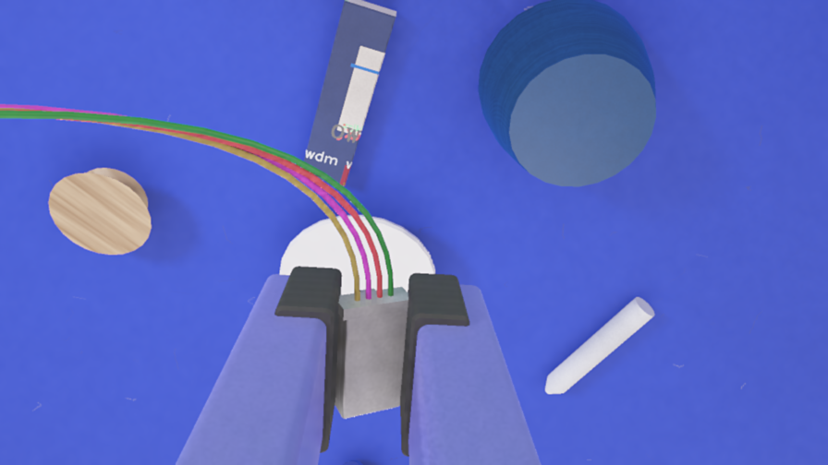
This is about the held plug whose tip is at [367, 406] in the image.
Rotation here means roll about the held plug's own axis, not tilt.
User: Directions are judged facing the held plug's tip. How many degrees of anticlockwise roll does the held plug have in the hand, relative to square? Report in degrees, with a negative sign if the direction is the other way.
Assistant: -24
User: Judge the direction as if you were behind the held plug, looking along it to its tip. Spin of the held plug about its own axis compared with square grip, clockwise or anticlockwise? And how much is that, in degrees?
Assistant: Anticlockwise, 24°
